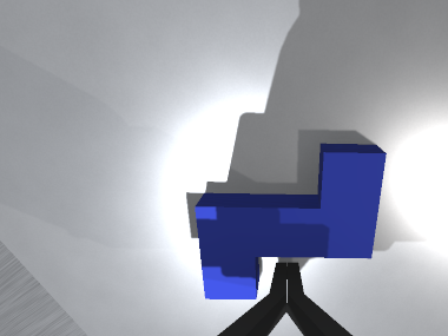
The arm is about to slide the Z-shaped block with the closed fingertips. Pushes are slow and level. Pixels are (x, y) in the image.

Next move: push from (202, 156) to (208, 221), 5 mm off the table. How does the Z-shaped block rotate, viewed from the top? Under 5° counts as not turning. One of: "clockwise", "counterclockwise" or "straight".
counterclockwise
